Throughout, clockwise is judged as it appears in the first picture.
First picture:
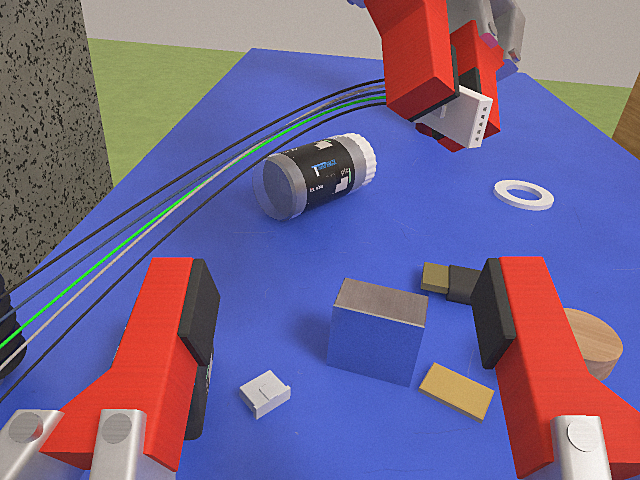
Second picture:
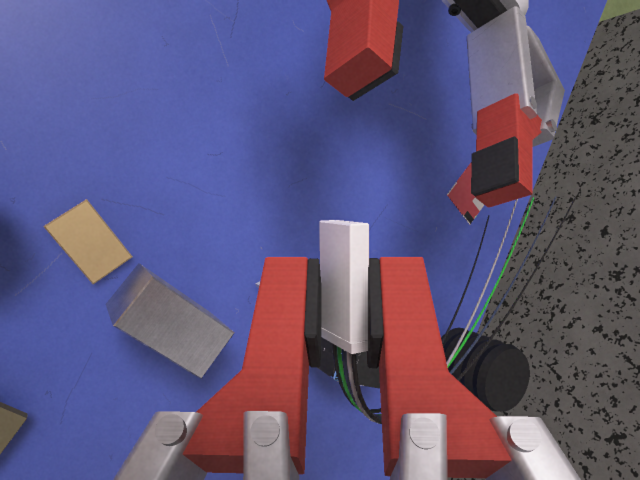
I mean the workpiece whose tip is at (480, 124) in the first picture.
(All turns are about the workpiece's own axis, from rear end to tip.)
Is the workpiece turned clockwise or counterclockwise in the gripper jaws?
Counterclockwise
